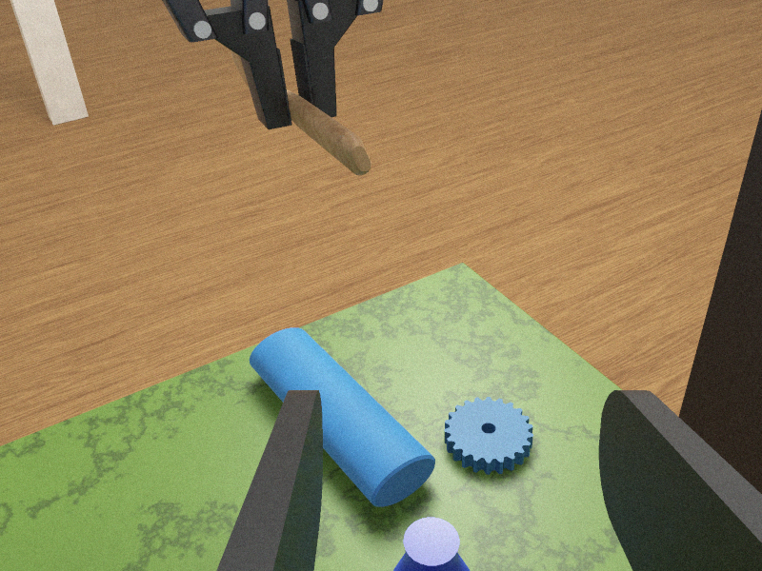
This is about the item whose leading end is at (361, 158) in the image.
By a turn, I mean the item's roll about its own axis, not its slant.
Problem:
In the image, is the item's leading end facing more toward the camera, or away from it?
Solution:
Toward

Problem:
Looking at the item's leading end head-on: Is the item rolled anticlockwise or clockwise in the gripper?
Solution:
Anticlockwise

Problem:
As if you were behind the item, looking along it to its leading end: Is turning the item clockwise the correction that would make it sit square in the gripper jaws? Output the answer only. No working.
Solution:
No

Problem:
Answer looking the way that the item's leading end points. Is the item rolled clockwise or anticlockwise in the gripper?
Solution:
Clockwise
